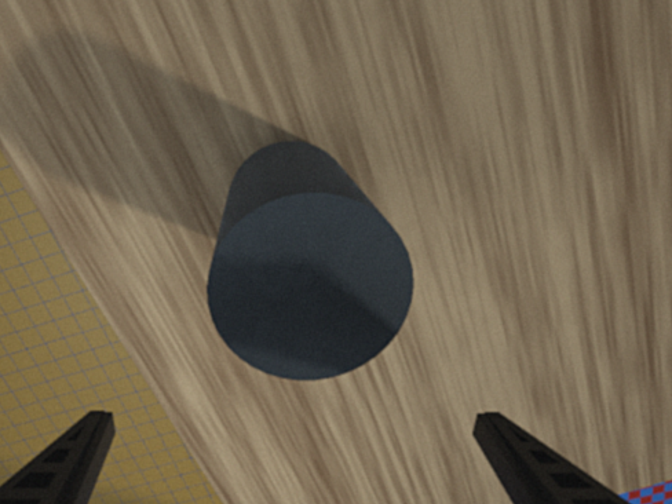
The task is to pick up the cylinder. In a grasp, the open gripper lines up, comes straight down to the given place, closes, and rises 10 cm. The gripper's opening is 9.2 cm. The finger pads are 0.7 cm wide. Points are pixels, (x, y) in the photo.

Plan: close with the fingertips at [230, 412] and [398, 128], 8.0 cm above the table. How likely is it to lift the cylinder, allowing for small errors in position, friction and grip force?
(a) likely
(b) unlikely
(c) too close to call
a
